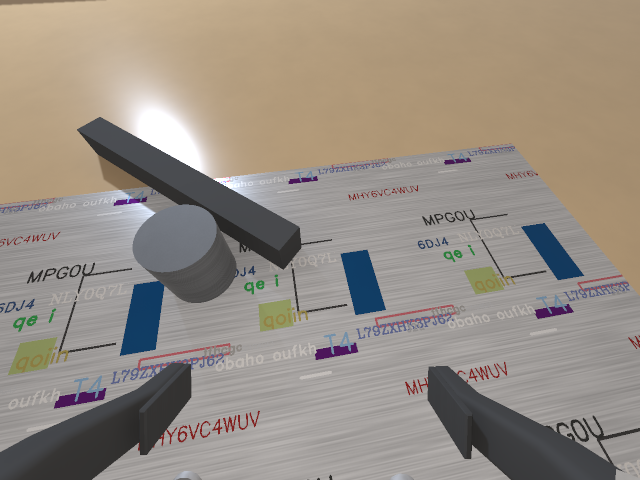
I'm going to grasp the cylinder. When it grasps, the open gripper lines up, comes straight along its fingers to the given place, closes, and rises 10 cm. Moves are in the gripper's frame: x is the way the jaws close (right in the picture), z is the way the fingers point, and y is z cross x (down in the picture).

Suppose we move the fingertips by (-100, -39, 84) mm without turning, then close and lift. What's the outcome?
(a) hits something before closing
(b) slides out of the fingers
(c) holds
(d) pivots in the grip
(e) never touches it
c

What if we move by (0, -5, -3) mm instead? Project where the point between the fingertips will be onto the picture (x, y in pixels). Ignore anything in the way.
(309, 373)

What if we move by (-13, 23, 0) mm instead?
(273, 438)

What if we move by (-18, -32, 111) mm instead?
(292, 262)
